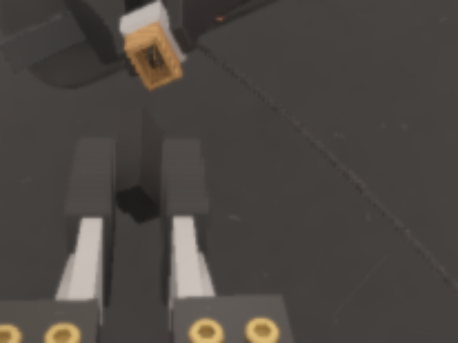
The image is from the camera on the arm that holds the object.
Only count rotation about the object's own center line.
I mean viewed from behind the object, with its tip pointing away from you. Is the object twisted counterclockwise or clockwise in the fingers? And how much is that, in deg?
29.7 degrees counterclockwise
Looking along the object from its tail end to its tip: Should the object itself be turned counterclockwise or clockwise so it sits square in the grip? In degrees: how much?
29.7 degrees clockwise
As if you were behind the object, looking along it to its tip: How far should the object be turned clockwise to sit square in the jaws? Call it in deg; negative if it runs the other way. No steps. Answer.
+29.7
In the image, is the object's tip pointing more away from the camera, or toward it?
Away
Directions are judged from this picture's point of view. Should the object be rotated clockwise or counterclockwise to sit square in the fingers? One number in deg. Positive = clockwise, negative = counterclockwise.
+29.7
